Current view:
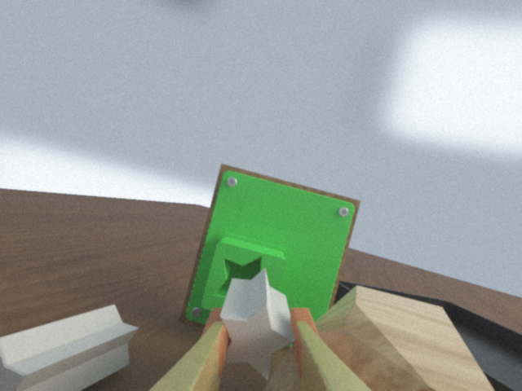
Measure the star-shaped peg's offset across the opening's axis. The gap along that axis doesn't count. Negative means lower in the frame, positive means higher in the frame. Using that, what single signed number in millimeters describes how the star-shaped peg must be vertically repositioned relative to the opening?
-1 mm

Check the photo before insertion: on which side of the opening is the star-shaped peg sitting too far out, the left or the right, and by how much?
The right, 6 mm

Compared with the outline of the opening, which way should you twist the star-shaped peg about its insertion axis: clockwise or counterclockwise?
Twist it clockwise.

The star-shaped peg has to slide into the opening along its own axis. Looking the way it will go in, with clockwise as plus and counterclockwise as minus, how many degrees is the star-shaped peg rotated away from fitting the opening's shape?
-15°
